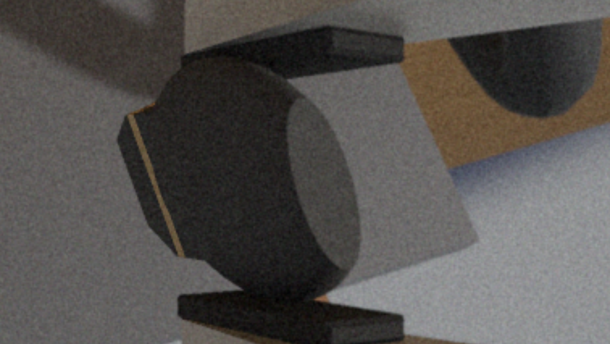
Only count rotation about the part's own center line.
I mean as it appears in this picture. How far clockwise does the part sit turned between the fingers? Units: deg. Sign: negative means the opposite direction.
-24

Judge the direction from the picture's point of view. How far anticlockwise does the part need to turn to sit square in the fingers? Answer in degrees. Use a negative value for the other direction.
-24

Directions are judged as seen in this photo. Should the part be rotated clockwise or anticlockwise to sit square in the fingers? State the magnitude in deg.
Clockwise, 24°
